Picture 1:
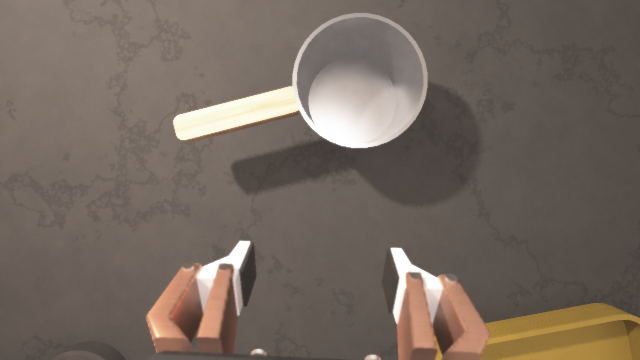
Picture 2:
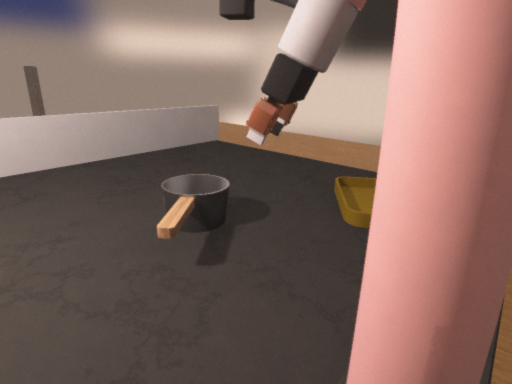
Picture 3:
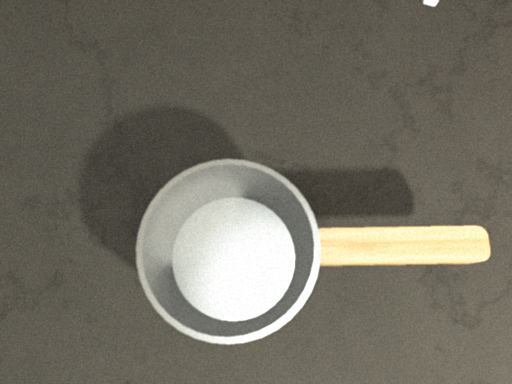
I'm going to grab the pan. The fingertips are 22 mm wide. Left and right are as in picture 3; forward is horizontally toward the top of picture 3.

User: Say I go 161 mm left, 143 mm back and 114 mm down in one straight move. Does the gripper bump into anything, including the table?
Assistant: Yes.
